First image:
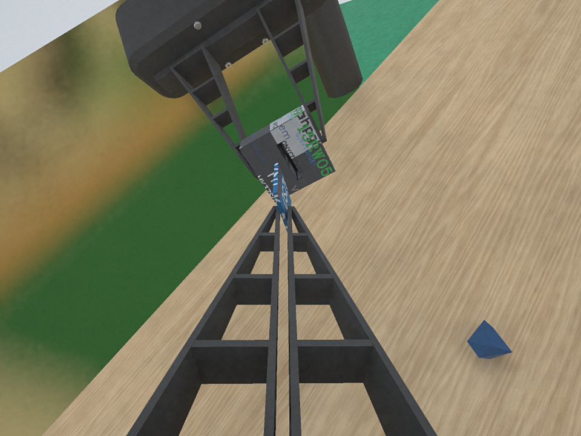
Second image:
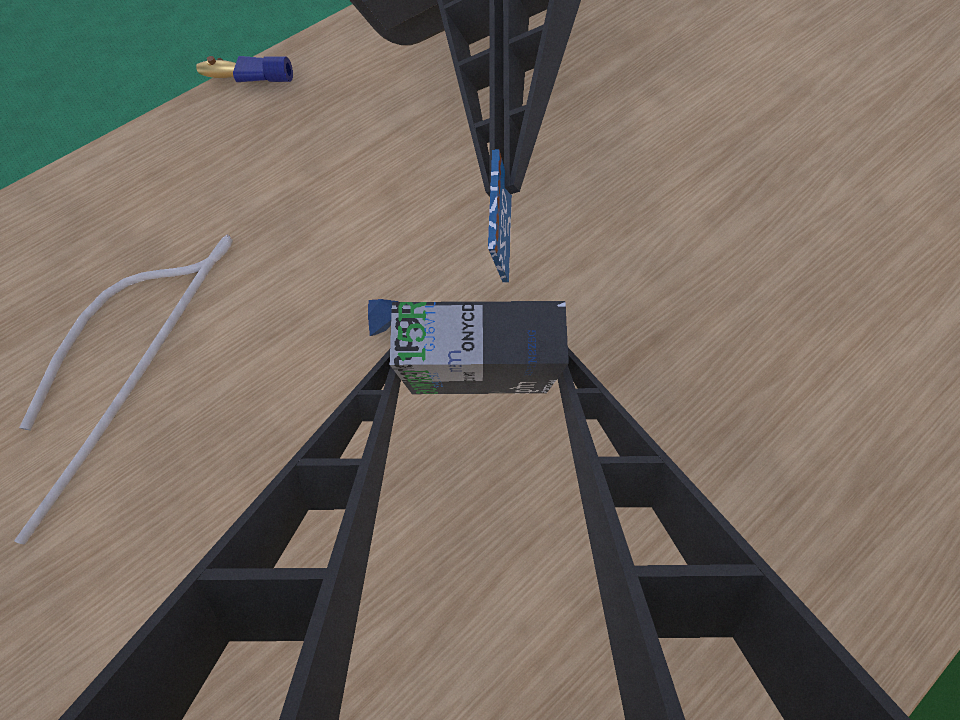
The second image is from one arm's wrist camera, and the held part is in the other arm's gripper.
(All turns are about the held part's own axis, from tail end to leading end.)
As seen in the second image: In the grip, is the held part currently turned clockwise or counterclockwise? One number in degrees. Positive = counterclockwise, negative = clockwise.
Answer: -17
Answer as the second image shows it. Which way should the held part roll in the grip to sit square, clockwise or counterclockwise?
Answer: Counterclockwise
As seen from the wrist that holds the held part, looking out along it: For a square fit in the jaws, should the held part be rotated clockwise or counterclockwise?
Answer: Clockwise
